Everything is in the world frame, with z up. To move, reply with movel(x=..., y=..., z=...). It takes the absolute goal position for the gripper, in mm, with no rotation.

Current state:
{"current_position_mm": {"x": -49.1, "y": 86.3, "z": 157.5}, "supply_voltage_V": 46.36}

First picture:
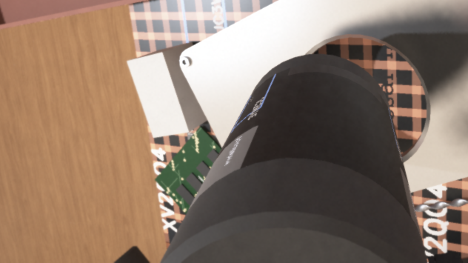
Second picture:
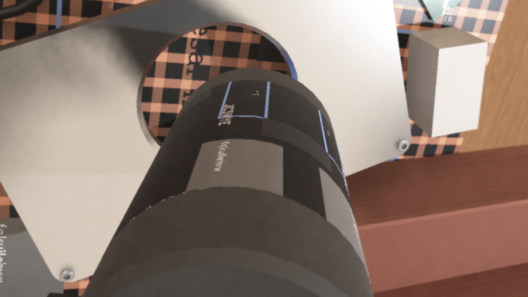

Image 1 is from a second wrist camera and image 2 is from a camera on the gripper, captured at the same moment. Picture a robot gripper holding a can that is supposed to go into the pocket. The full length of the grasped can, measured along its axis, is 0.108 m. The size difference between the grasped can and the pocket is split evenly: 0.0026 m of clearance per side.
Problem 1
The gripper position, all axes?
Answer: {"x": -49.1, "y": 86.3, "z": 157.5}

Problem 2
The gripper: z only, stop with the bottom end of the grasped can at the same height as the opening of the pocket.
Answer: movel(x=-49.1, y=86.3, z=127.2)
